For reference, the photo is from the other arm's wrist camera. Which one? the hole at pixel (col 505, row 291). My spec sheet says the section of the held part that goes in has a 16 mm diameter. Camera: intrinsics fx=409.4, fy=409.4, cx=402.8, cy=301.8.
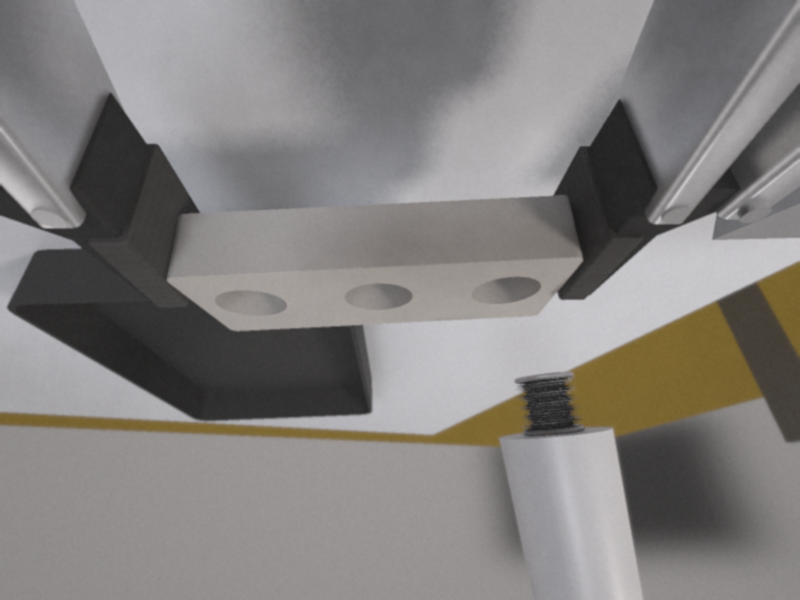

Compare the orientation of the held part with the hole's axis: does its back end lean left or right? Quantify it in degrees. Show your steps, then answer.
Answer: Tip at [542, 375]
30 mm back along its center line: [566, 496]
If it were straight, that would be at [564, 498]
The difference has a component of 3.0 px right
At about 4.29 px/mm, that's 3.0 / 4.29 = 0.7 mm
Its back end leans asin(0.7 / 30) = 1° that way, so its tip points left
So: right, 1 degree

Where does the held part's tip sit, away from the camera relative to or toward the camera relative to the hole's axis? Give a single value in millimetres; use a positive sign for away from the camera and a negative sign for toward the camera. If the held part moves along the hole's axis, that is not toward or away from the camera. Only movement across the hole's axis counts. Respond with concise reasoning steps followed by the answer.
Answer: Tip at [542, 375], hole at [505, 291]
Gap along the axis ≈ 19.4 mm
Pushed straight in, it lands at [531, 308]
Its miss has a component of 21.0 px away from the camera
Scale that way ≈ 1.29 px/mm
Offset = 21.0 / 1.29 = 16.3 mm
So: 16.3

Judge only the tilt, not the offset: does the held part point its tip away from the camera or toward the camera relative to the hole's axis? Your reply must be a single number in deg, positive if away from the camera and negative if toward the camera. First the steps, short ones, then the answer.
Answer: If it were straight, the held part would be seen about 80° from end-on
It's seen about 86° from end-on
Its back end leans 86 - 80 = 6° away from the camera, so its tip points toward the camera
So: -6

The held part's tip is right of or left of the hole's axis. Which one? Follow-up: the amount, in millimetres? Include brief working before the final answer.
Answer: Tip at [542, 375], hole at [505, 291]
Gap along the axis ≈ 19.4 mm
Pushed straight in, it lands at [531, 308]
Its miss has a component of 22.3 px right
Scale that way ≈ 3.82 px/mm
Offset = 22.3 / 3.82 = 5.8 mm
So: right, 5.8 mm
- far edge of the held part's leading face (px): [542, 377]
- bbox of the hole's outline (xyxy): [471, 276, 540, 304]
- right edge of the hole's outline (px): [541, 285]
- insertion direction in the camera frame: [-0.05, -0.93, 0.37]
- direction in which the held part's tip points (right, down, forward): [-0.10, -0.96, 0.27]
